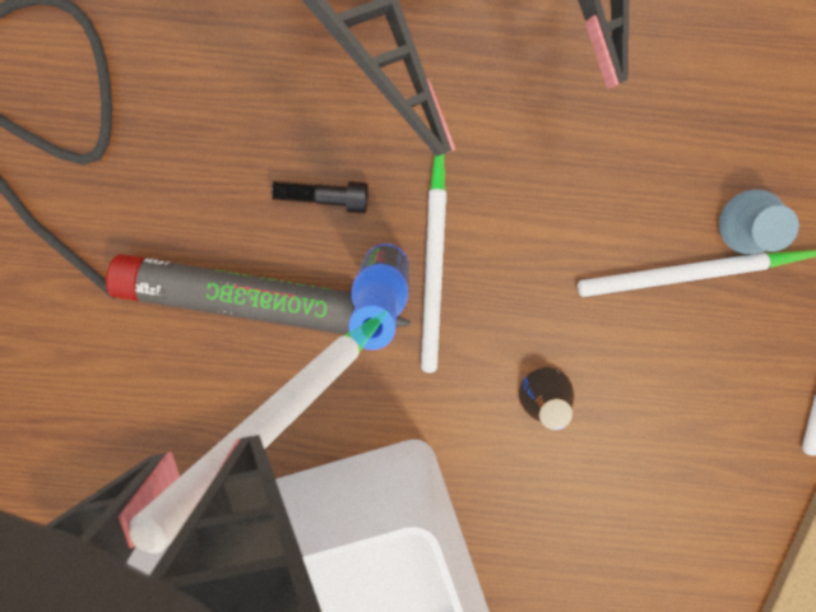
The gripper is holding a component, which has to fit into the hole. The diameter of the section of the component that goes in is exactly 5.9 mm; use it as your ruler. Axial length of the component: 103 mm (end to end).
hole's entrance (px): (372, 327)
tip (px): (385, 312)
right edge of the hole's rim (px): (383, 330)
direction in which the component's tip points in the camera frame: [0.31, -0.32, 0.89]
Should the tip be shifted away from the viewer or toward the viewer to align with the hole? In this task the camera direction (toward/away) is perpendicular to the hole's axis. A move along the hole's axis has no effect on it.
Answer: away
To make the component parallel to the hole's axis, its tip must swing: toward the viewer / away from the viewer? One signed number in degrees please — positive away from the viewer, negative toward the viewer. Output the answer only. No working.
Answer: 8
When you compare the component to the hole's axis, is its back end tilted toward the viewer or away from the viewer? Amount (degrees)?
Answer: away, 8°
